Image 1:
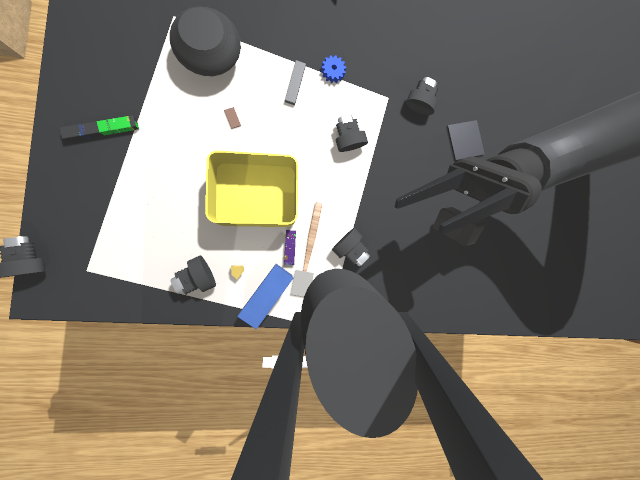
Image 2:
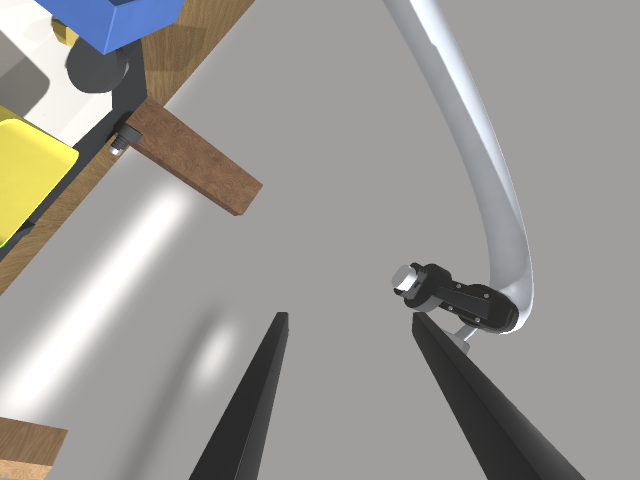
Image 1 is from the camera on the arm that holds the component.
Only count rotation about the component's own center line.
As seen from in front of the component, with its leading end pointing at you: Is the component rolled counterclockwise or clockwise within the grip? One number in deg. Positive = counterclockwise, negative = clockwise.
-19
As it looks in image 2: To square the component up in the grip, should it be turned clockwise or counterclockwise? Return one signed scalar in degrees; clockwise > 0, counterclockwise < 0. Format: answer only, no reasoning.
-19
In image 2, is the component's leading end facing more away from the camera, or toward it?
Toward
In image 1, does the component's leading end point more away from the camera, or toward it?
Away
